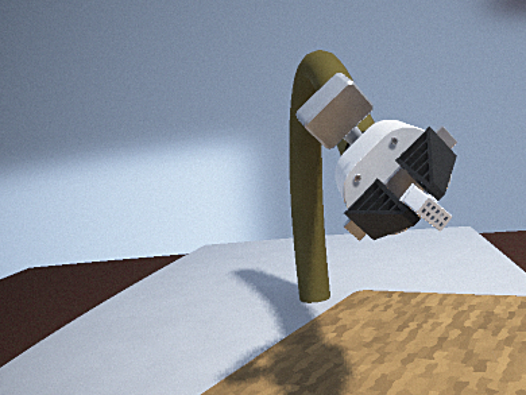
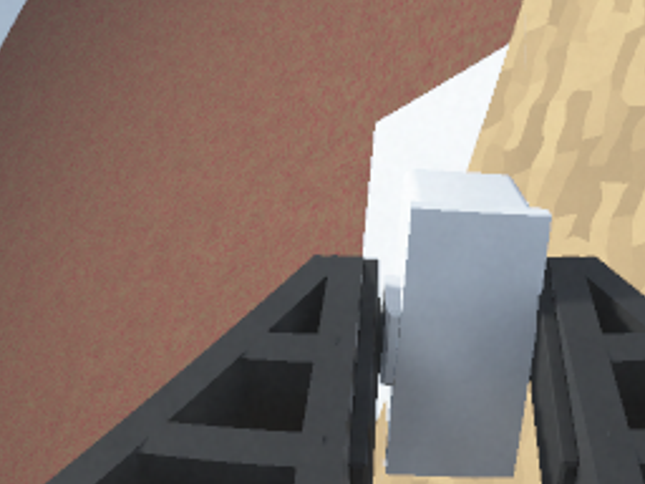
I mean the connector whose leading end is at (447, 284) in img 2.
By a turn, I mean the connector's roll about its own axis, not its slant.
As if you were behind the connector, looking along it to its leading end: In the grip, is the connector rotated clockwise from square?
yes
